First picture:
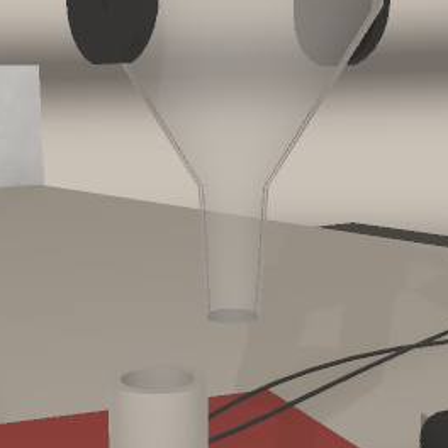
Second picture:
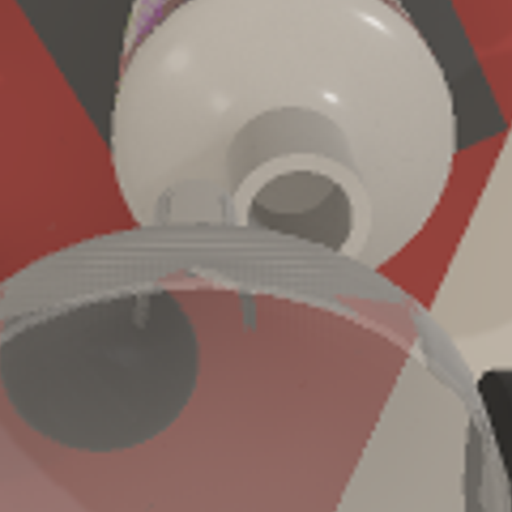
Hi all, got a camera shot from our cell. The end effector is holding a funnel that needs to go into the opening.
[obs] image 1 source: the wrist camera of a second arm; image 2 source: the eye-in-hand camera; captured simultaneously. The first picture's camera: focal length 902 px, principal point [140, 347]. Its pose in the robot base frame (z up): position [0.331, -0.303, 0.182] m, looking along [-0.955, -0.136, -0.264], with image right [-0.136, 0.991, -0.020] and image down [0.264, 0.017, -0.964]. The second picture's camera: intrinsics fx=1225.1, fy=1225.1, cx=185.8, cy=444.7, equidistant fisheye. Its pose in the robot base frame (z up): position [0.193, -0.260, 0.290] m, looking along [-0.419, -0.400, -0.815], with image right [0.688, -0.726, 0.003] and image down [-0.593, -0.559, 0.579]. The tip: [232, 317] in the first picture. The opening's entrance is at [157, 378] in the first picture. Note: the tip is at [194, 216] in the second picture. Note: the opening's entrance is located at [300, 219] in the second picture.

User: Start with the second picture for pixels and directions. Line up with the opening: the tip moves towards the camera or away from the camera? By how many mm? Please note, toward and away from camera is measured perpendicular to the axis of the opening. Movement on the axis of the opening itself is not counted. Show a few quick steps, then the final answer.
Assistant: The second picture: tip at [194, 216], opening at [300, 219]
The first picture: tip at [232, 317], opening at [157, 378]
Let g be the gap along the axis, d the offset away from the second picture's camera, and s the offset to the right in the second picture
s ≈ -14.9 mm
In the second picture it looks -3.2 mm out along the axis: 0.43 g + 0.9 d + 0.09 s = -3.2
In the first picture it looks 12.8 mm out along the axis: 0.95 g + 0.22 d - 0.21 s = 12.8
Solving: g = 12.0 mm, d = -7.8 mm
Answer: away, 7.8 mm

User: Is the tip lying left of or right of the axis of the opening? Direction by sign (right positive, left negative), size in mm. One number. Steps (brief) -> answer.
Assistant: Tip at [194, 216], opening at [300, 219]
Gap along the axis ≈ 12.0 mm
Pushed straight in, it lands at [194, 182]
Its miss has a component of 101.3 px left
Scale that way ≈ 6.79 px/mm
Offset = 101.3 / 6.79 = 14.9 mm
Answer: -14.9
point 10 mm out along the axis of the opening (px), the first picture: [156, 332]
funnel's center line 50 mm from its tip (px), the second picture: [196, 424]
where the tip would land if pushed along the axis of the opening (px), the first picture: [232, 370]

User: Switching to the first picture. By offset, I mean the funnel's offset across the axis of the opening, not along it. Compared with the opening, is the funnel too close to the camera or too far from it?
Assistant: Too far
